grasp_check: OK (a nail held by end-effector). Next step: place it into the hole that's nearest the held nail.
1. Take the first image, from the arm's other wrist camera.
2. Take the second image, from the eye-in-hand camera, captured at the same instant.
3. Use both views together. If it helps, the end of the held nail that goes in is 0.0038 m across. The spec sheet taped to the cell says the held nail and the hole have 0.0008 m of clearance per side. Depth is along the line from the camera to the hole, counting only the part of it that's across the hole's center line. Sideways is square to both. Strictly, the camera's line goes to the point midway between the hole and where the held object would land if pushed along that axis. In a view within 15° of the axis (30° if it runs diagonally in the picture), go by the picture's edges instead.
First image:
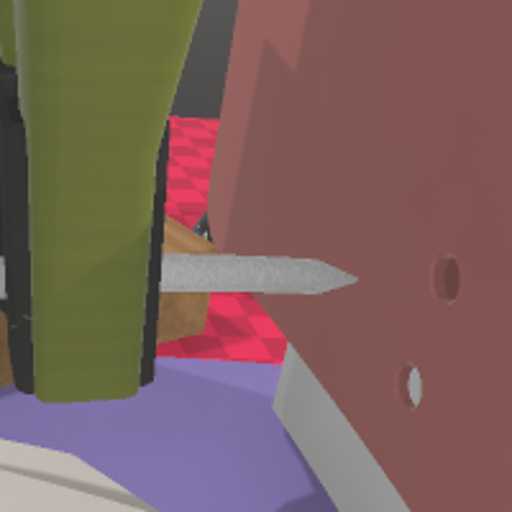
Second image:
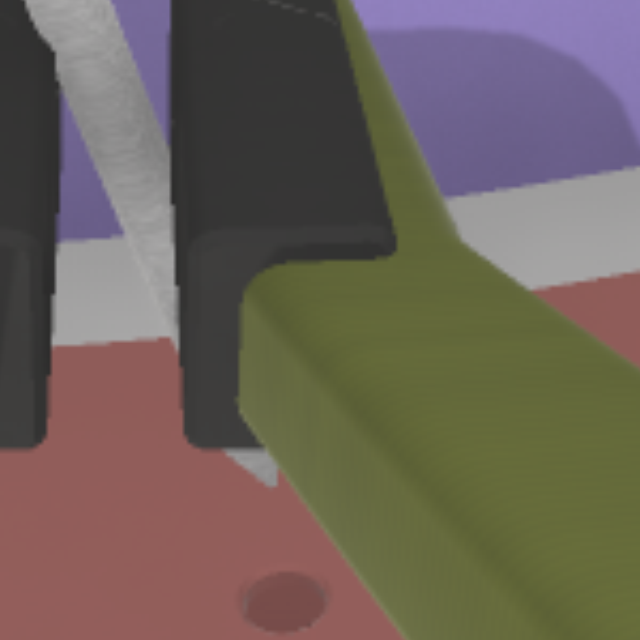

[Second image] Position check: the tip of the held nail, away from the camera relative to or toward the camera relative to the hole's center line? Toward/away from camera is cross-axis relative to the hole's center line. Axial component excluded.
away

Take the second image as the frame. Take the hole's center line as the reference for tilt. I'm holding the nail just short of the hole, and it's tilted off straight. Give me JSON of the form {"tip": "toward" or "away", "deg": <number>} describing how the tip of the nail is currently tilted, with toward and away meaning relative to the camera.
{"tip": "away", "deg": 7}

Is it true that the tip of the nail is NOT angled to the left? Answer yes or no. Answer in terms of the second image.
yes

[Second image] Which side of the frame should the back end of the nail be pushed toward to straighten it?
Right
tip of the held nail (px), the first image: (356, 279)
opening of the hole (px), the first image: (443, 278)
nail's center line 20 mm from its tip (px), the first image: (199, 272)
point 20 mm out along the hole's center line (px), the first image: (281, 269)
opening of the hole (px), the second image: (284, 598)
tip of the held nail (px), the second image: (272, 484)
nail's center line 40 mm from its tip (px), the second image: (78, 26)
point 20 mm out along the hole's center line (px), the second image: (263, 396)
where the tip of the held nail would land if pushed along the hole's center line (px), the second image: (283, 588)
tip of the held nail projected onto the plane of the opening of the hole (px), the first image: (441, 285)
